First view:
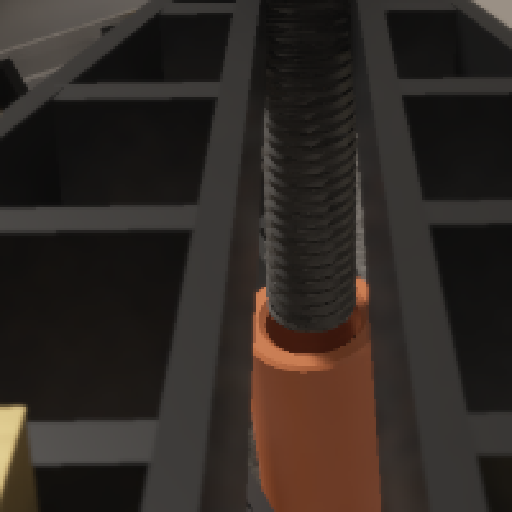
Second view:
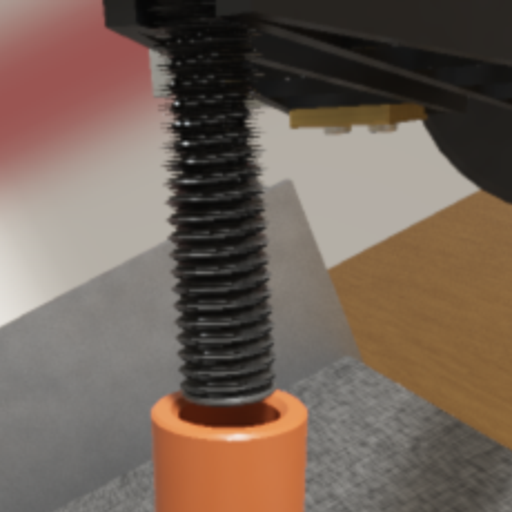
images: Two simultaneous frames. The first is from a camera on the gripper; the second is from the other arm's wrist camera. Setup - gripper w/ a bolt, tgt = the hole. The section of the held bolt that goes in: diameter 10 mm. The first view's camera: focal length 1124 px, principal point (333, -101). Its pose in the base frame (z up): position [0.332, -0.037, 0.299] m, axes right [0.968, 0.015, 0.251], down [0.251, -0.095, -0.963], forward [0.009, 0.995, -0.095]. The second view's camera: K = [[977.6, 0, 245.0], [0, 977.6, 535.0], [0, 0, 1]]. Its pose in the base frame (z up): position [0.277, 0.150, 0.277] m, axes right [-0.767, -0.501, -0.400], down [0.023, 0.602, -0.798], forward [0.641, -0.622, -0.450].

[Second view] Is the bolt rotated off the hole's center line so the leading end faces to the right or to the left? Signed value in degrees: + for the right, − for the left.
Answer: 4

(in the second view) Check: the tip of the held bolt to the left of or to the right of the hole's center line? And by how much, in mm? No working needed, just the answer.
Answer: 0.0 mm

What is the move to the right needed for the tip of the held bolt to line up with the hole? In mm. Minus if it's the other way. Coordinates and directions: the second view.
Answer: 0.0

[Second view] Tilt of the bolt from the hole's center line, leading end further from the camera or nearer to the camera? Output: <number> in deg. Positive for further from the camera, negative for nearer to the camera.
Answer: -3

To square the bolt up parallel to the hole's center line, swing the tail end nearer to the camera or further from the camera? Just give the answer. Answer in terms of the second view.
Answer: Nearer

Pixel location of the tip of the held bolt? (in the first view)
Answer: (311, 303)

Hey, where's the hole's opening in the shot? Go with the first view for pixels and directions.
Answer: (312, 314)

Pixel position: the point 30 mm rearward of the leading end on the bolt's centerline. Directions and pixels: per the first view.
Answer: (308, 60)

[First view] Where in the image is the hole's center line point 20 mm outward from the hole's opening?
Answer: (296, 158)

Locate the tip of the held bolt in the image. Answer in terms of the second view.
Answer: (229, 393)

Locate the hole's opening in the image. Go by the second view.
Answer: (229, 407)

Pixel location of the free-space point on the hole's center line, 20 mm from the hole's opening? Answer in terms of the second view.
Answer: (228, 203)

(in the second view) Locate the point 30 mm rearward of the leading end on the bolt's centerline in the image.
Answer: (207, 66)

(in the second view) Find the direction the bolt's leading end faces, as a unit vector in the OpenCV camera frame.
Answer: [0.06, 0.91, 0.41]

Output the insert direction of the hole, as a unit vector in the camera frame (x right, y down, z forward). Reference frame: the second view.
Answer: [0.00, 0.89, 0.45]

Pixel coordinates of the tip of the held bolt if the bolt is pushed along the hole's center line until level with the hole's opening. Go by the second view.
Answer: (229, 407)

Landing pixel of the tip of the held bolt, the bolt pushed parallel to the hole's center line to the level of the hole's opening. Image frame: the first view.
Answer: (312, 314)
